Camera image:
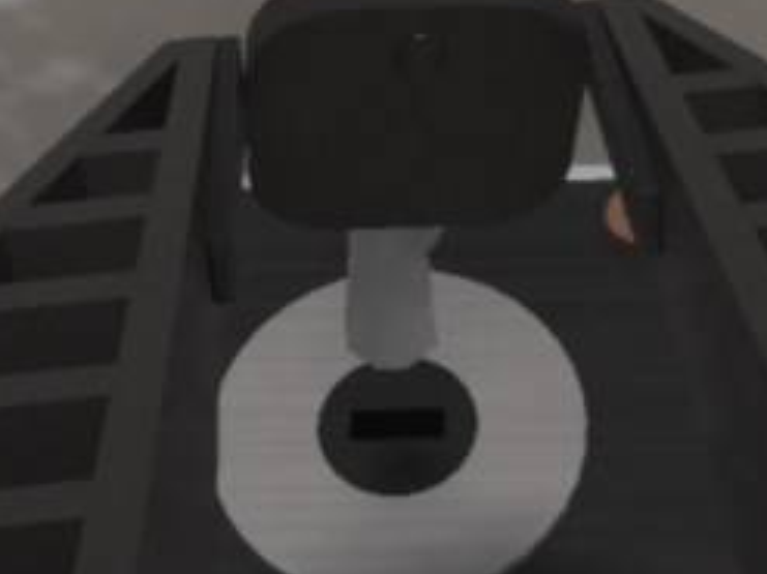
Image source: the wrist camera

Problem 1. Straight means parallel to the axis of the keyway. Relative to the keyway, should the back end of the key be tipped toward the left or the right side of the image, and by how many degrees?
Toward the left side, 7 degrees
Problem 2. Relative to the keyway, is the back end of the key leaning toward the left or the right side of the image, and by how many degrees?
Toward the right side, 7 degrees
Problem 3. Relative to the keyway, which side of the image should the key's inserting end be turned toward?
Right
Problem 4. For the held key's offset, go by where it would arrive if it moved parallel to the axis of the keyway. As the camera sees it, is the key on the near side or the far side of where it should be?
the far side
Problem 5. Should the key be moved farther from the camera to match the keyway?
No
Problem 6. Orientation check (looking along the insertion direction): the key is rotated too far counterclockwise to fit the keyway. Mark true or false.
True
